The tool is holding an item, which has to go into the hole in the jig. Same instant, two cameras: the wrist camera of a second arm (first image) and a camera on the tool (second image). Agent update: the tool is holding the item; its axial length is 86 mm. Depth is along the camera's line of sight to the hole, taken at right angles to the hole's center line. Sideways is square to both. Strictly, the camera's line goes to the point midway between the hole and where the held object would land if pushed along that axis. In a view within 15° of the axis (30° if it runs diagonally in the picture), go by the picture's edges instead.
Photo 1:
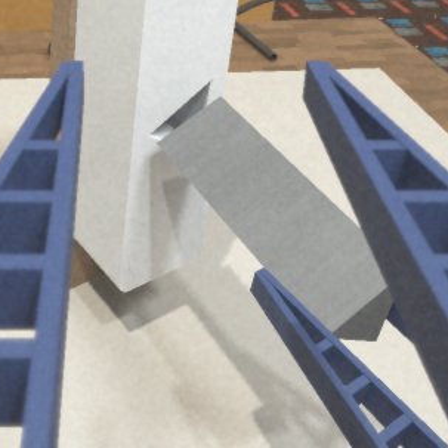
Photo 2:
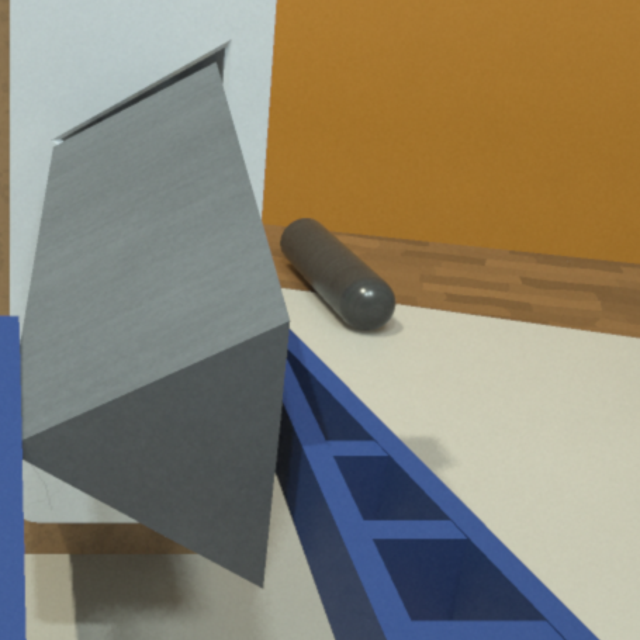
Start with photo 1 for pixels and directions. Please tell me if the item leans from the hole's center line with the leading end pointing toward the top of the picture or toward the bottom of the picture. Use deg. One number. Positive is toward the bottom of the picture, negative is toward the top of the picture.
-7.4

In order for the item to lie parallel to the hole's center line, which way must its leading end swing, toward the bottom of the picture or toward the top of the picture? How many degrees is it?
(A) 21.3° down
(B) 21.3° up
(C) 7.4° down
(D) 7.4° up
C

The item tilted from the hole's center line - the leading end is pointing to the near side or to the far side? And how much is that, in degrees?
0.3° to the far side

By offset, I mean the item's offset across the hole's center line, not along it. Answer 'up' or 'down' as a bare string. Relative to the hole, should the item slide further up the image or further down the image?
up

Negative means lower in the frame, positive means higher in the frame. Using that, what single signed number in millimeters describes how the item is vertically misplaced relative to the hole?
-1.6 mm

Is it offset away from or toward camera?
Toward
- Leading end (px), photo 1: [194, 132]
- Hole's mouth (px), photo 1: [188, 122]
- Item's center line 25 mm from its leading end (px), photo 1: [236, 176]
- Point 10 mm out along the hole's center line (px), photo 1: [206, 136]
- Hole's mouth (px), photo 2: [167, 140]
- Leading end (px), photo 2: [157, 149]
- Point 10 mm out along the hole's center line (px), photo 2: [175, 155]
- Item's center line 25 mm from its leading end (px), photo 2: [162, 208]
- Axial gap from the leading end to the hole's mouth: 6.3 mm
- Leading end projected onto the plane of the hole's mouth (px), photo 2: [152, 140]
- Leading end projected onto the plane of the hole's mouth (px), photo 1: [183, 124]

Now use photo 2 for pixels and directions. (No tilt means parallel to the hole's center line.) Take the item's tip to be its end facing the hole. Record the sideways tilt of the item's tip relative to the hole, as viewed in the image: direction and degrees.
Right, 7.1°
